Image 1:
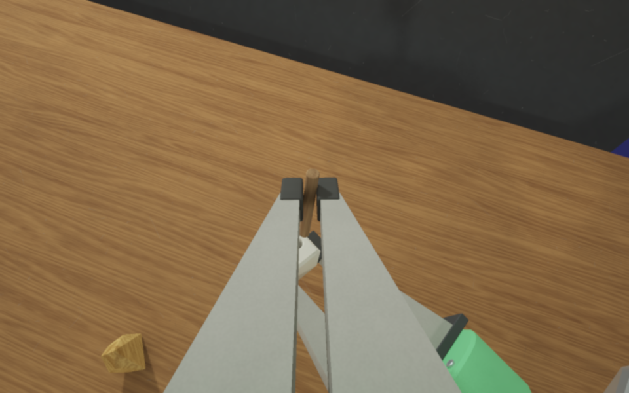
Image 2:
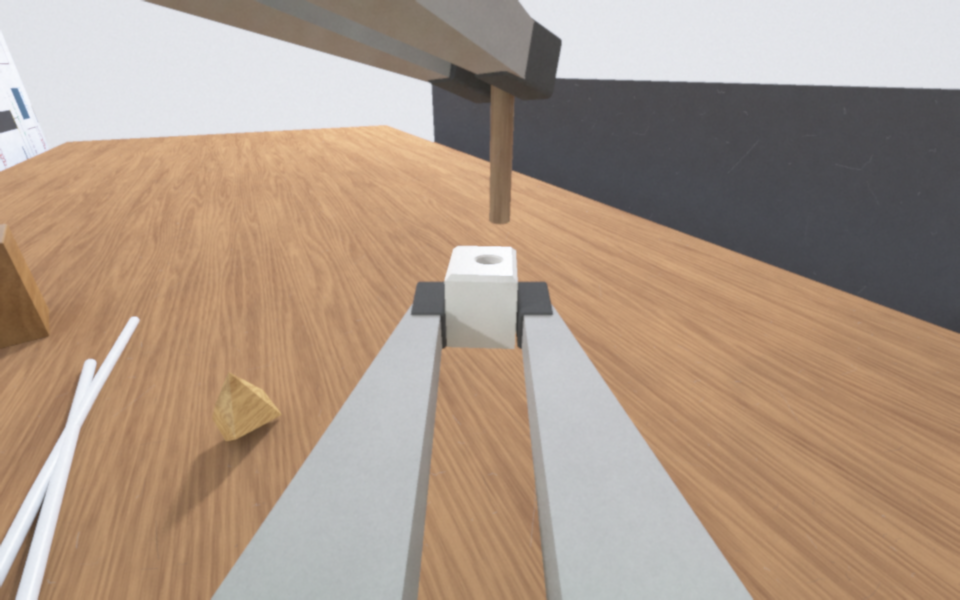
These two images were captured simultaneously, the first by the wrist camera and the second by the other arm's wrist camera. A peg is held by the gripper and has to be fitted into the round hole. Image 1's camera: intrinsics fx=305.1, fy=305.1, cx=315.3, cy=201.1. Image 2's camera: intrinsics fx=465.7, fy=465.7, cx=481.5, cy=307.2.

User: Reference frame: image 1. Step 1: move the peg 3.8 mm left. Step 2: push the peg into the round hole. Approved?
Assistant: Yes. It's already straight, so go ahead.
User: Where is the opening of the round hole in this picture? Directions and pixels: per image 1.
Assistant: x=296, y=242
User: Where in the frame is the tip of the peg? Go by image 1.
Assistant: x=304, y=233
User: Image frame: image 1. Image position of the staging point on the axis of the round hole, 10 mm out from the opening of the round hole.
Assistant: x=297, y=234
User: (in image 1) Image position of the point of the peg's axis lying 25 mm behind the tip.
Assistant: x=307, y=209
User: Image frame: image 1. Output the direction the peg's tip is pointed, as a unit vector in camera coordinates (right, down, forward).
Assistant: [-0.10, 0.57, 0.82]
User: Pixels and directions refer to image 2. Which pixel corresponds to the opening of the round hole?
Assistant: x=488, y=259
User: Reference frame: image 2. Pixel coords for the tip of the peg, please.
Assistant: x=499, y=221
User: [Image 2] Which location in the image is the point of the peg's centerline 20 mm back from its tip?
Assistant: x=501, y=144
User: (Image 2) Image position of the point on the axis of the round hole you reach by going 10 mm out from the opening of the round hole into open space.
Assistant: x=489, y=225
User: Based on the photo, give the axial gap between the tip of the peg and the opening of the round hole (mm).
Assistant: 12.1
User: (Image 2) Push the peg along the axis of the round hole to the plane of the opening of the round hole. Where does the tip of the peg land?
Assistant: x=498, y=262
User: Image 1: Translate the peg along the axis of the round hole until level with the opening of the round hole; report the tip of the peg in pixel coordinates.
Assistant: x=302, y=243
